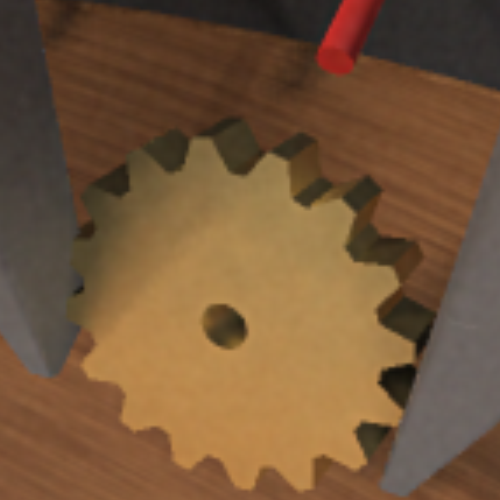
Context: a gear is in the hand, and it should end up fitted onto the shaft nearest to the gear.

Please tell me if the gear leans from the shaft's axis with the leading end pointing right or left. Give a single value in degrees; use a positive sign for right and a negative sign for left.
+14
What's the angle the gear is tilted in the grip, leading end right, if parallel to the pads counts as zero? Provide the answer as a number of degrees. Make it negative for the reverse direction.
+9
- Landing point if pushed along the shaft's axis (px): (352, 76)
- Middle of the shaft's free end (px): (335, 61)
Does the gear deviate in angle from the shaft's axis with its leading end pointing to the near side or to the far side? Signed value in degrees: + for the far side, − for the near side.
+27
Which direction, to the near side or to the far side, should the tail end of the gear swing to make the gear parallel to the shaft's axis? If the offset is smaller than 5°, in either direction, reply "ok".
Far side
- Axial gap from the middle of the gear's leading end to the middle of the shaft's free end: 40.0 mm
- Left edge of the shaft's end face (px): (317, 53)
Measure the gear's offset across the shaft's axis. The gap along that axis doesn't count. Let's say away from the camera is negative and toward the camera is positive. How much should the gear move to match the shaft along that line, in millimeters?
+1.4 mm
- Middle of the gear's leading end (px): (254, 298)
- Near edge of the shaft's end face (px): (340, 49)
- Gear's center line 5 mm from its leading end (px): (236, 315)
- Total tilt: 30°
